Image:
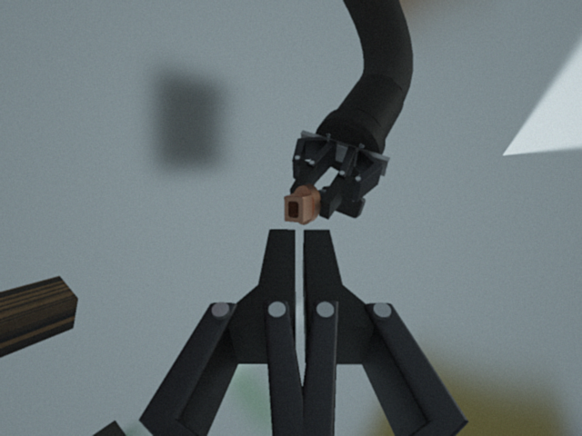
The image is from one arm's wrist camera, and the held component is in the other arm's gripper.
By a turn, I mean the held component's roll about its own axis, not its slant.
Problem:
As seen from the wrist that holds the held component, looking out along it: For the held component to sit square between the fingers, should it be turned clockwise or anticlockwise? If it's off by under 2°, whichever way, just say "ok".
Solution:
Anticlockwise

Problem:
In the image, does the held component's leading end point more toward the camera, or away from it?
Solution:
Toward

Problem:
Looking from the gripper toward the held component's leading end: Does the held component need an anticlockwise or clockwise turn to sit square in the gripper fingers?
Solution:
Anticlockwise
